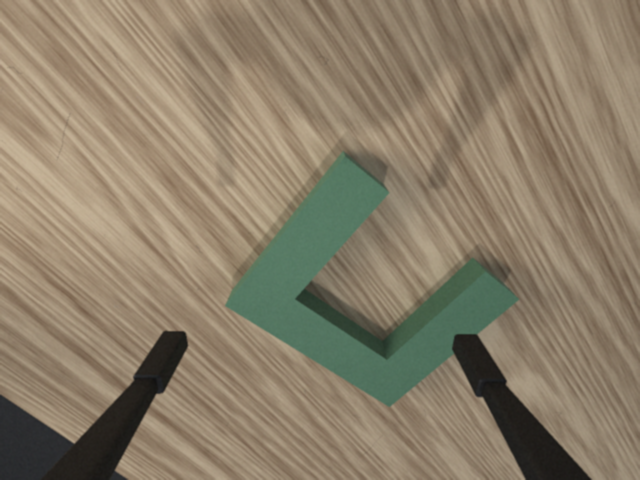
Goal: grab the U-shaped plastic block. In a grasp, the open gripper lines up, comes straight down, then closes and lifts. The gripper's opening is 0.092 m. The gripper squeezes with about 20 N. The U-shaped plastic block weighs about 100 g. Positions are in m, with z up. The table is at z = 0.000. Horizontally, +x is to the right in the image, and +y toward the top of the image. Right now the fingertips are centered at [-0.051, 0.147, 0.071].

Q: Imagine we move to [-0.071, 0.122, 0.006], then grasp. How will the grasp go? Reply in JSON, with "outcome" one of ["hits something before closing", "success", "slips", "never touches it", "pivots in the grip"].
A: {"outcome": "success"}

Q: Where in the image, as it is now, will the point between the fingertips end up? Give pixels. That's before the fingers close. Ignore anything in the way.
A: [283, 298]

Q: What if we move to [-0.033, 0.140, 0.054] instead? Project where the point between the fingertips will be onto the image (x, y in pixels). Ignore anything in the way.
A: [365, 325]

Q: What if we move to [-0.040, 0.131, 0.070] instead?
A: [348, 374]

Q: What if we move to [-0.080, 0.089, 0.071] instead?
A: [250, 452]
